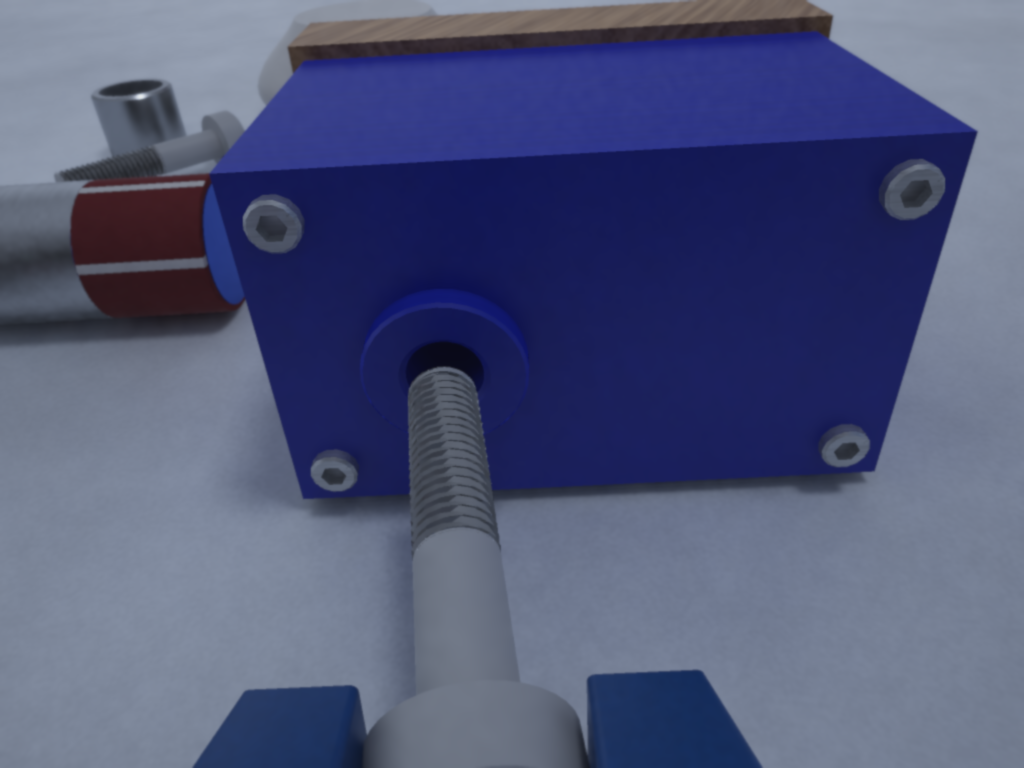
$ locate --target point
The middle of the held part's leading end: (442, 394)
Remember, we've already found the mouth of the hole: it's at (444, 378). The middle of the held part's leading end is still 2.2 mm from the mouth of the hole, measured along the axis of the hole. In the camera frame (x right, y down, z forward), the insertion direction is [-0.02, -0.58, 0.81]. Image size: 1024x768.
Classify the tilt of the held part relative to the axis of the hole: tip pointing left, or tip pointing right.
left
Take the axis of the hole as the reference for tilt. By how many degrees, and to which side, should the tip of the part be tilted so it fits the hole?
6.1° to the right
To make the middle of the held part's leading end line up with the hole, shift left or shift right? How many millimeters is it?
right, 0.1 mm
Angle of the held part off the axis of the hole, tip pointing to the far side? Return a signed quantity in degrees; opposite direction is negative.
1.2
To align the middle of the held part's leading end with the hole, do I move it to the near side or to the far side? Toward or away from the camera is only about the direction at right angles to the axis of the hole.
near side
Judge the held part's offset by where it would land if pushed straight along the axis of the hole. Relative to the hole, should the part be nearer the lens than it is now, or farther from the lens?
Nearer
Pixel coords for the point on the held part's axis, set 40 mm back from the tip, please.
(471, 721)
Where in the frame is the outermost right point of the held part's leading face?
(475, 395)
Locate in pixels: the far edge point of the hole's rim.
(441, 409)
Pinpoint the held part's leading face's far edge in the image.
(439, 420)
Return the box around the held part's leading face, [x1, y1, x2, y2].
[408, 366, 475, 420]
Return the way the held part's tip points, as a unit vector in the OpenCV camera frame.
[-0.13, -0.57, 0.81]
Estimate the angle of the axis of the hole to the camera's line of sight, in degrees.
35.5°
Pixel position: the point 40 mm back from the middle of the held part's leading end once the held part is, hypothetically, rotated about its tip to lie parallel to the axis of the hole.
(410, 728)
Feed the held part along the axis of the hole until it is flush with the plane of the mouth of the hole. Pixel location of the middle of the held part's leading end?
(443, 383)
